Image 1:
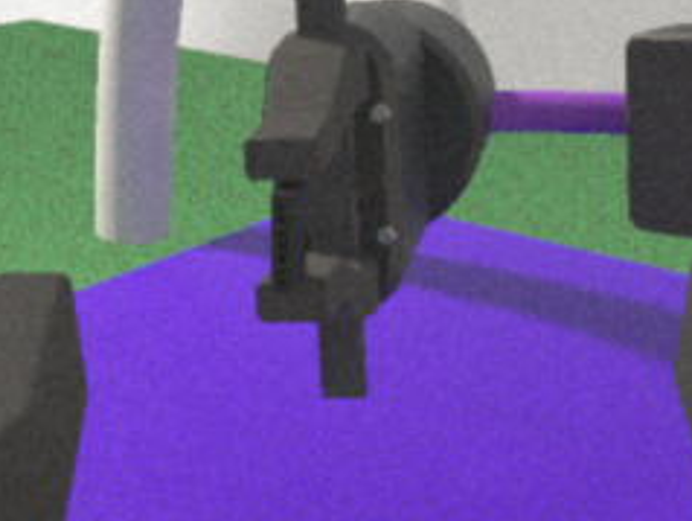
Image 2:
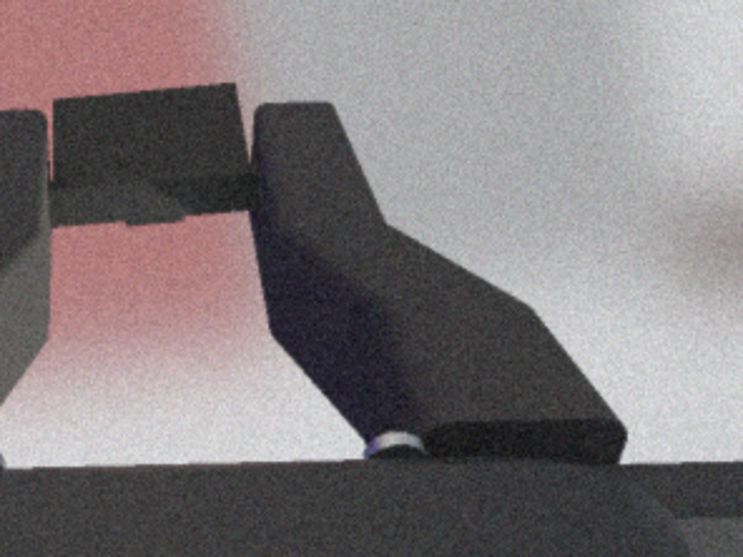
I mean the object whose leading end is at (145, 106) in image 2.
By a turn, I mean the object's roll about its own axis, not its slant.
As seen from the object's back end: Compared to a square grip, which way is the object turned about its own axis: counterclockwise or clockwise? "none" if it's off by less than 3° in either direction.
Counterclockwise

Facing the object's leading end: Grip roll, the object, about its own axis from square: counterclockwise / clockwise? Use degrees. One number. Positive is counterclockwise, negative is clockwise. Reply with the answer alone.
-4

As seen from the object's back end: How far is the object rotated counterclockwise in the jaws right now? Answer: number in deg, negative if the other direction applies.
4

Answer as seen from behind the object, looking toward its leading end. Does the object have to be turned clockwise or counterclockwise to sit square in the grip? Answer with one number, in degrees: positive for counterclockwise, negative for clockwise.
-4
